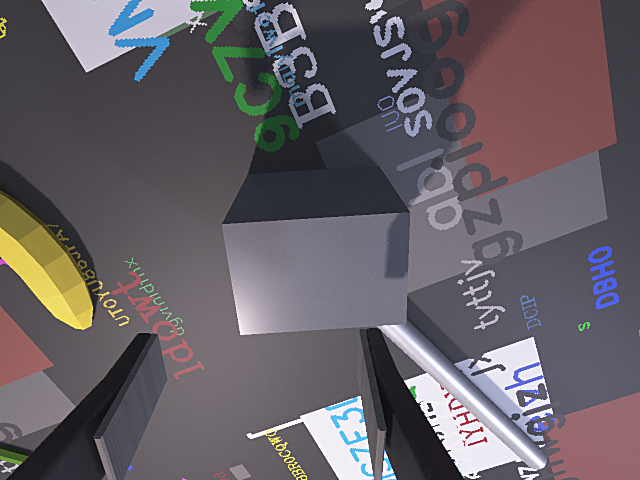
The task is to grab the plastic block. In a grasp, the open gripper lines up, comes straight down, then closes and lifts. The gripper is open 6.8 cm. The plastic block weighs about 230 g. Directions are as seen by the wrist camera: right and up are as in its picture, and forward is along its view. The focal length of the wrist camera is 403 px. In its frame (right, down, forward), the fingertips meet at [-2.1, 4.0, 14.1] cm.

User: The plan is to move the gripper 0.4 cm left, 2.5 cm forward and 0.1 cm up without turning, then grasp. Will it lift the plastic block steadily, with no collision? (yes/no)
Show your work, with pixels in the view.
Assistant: Open fingertips: [176, 336] and [341, 333]
Their height above the table: 7.4 cm
Way in: clear.
Between the pads: nothing. They close 0.3 cm short of it.
Answer: no
